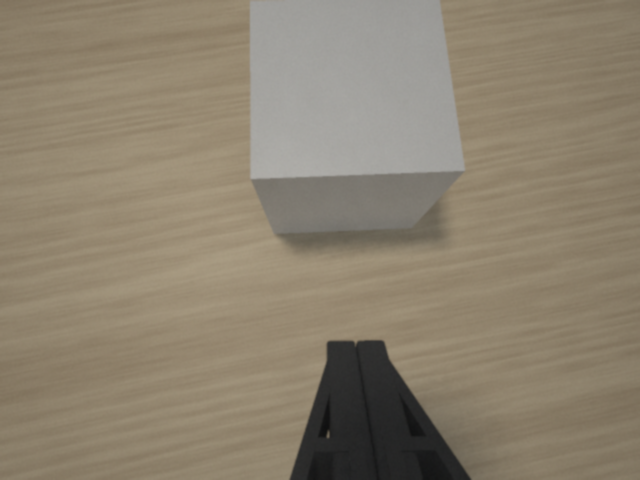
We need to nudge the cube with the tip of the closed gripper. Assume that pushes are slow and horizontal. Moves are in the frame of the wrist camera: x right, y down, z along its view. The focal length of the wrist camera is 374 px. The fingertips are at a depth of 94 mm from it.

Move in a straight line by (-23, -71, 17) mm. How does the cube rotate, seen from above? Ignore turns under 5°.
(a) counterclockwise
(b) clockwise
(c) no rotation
b

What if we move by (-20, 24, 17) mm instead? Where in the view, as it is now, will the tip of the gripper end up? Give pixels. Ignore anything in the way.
(282, 419)

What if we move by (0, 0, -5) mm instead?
(356, 363)

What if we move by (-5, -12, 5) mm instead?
(333, 306)
